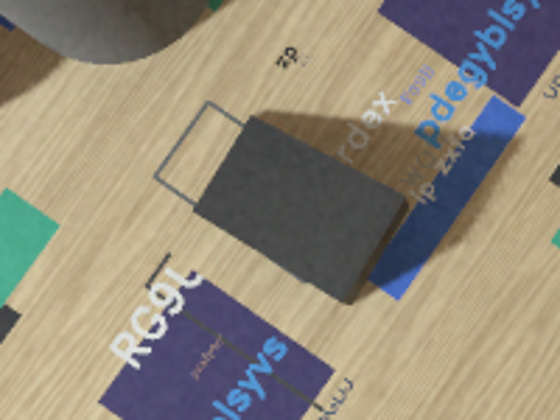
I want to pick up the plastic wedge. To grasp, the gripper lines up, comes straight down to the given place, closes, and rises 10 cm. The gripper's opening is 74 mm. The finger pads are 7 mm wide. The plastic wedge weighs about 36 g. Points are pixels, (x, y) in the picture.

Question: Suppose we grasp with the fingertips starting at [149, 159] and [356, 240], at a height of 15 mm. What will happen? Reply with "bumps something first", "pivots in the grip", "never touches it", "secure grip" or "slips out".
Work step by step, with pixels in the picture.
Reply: Way in: a finger hits the plastic wedge at [362, 249].
Answer: bumps something first
